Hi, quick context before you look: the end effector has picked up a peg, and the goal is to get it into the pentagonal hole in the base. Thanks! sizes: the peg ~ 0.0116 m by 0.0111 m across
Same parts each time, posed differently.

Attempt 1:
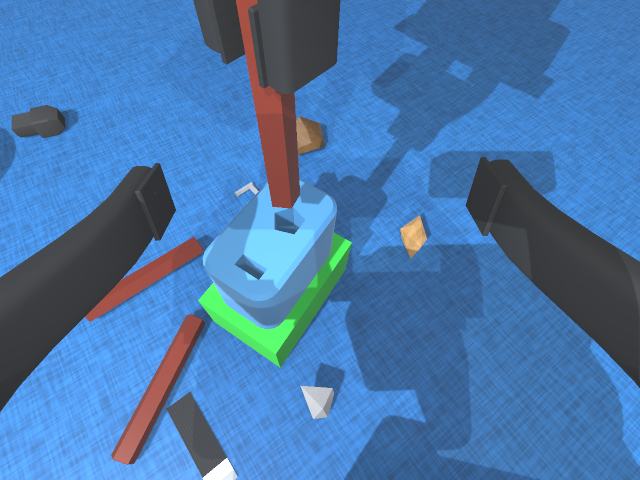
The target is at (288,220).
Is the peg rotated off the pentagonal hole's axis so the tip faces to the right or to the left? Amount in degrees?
right, 1.5°
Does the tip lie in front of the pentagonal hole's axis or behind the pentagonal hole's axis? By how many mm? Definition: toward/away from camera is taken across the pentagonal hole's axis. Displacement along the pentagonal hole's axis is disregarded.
in front, 1 mm
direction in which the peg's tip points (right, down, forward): [0.00, 0.50, 0.87]

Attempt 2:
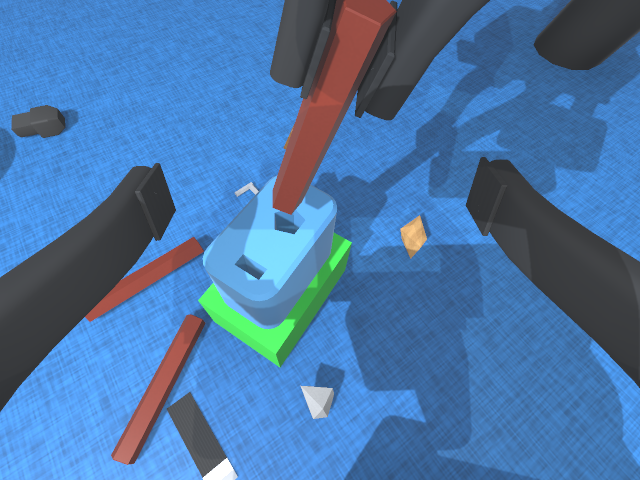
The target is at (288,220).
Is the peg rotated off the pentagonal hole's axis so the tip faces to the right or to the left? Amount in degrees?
left, 14.5°
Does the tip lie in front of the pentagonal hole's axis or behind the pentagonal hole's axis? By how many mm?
in front, 4 mm
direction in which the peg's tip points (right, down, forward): [-0.28, 0.40, 0.87]

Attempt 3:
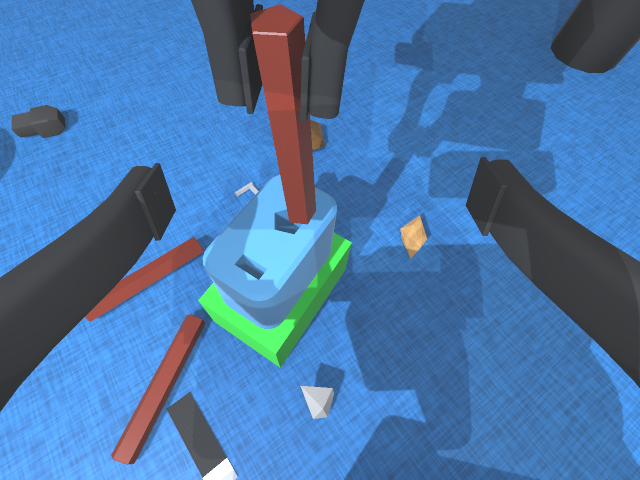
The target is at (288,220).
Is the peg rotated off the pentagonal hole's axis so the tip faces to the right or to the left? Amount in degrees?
right, 4.0°
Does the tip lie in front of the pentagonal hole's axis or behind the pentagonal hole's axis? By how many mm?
in front, 3 mm
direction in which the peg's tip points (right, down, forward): [0.04, 0.47, 0.88]

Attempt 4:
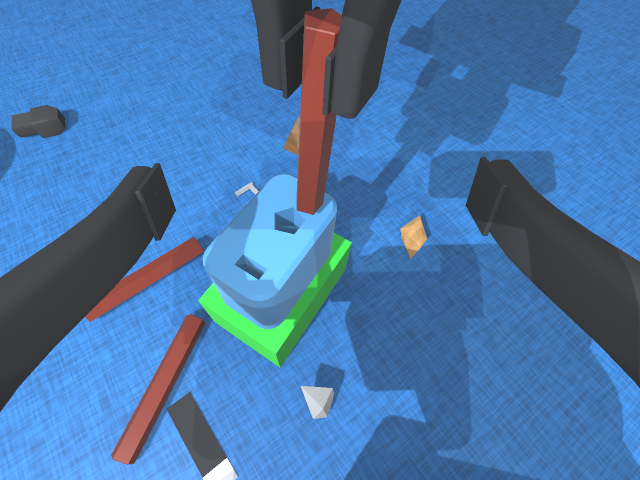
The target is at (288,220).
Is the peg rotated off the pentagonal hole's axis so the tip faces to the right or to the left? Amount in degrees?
left, 2.6°
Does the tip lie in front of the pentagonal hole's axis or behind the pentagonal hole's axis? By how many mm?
behind, 5 mm
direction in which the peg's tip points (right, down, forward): [-0.07, 0.50, 0.86]

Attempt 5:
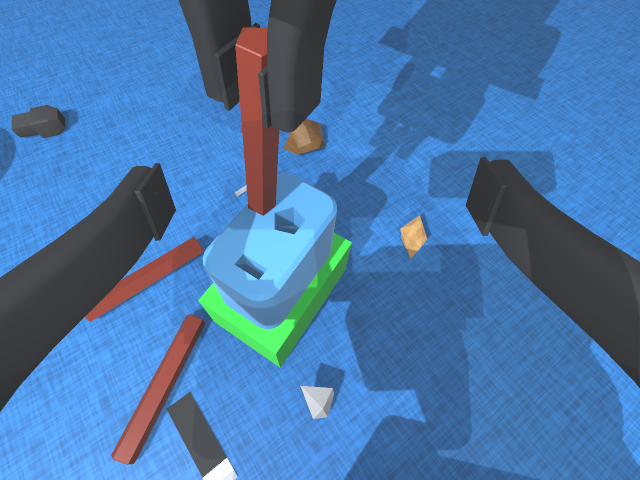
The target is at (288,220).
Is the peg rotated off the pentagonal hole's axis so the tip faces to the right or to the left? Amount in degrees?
left, 5.2°
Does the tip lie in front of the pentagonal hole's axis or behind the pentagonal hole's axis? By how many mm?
behind, 10 mm
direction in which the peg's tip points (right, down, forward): [-0.13, 0.45, 0.89]
